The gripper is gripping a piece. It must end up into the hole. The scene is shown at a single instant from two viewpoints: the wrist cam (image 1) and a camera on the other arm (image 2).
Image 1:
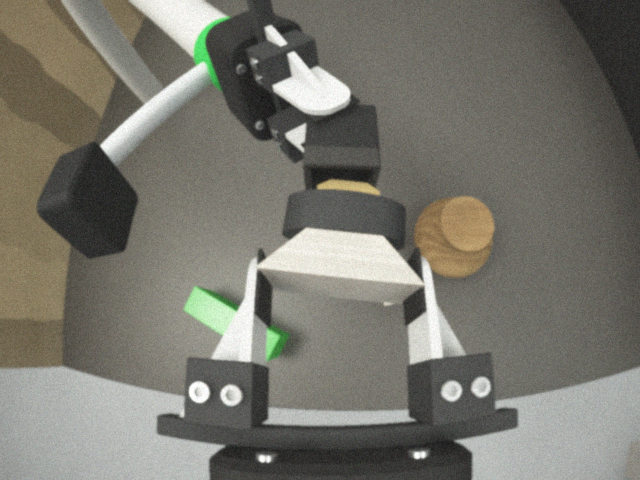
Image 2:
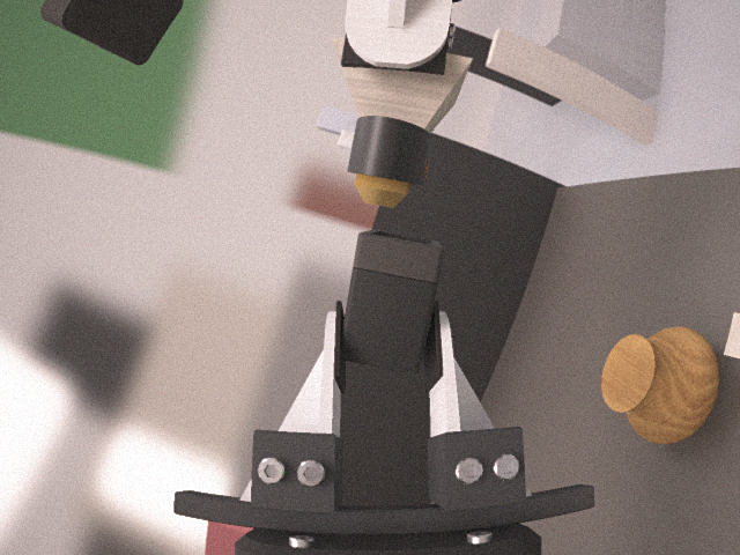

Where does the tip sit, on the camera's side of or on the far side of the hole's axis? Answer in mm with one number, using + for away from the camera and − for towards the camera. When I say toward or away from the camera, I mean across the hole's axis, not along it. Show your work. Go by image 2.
Image 2: tip at [381, 204], hole at [403, 237]
Image 1: tip at [348, 186], hole at [341, 179]
Let g be the gap along the axis, d the offset away from image 2's camera, and s the offset to the right in image 2
s ≈ -7.0 mm
In image 2 it looks 7.2 mm out along the axis: 1.0 g + 0.05 d = 7.2
In image 1 it looks 2.5 mm across the axis (right is positive): 1.0 d + 0.02 s = 2.5
Solving: g = 7.1 mm, d = 2.6 mm
Answer: 2.6
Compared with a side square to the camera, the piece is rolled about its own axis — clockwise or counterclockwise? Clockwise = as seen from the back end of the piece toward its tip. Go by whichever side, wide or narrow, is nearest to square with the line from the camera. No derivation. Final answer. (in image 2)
Clockwise
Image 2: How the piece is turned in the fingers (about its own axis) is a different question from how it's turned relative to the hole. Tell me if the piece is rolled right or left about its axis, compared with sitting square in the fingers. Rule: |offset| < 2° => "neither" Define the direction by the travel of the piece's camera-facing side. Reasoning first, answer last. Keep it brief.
Across its tip, its midline runs from [367, 201] to [394, 207]
Square in the fingers, that would run from [367, 201] to [394, 207]
So it's rolled about 0°
Answer: neither
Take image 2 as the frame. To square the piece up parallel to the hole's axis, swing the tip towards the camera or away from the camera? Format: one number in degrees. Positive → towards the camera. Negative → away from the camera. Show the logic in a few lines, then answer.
If it were straight, the piece would be seen about 91° from end-on
It's seen about 86° from end-on
Its back end leans 91 - 86 = 5° towards the camera, so its tip points away from the camera
Answer: 5
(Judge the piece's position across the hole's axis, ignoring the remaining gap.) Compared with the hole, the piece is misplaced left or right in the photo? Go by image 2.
Left
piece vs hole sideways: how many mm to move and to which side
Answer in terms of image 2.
7.0 mm, right
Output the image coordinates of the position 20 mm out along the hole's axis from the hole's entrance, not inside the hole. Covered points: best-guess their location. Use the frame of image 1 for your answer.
[340, 231]
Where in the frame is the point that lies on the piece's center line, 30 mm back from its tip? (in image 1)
[339, 275]
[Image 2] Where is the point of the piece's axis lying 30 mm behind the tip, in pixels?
[402, 89]
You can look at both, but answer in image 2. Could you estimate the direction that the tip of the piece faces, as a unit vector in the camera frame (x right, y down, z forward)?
[-0.18, 0.95, 0.25]
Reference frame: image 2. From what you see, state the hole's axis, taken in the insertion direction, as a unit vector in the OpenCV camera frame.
[-0.17, 0.97, 0.17]
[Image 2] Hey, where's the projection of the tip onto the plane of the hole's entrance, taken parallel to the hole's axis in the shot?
[376, 231]
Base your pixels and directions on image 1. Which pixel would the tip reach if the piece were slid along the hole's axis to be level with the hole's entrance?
[348, 168]
